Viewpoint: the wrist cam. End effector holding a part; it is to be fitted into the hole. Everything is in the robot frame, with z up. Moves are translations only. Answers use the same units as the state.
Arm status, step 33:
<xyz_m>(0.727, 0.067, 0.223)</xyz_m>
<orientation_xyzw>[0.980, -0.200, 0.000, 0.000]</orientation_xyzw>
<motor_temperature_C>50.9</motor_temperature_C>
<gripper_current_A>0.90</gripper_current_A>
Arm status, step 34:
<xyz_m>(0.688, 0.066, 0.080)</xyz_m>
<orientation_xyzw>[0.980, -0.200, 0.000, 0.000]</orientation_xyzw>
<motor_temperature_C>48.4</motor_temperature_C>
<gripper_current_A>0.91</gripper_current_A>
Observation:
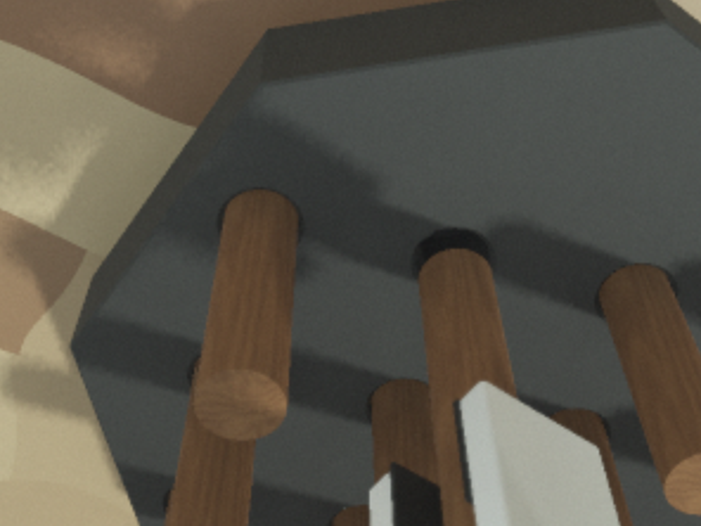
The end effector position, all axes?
(0.688, 0.066, 0.080)
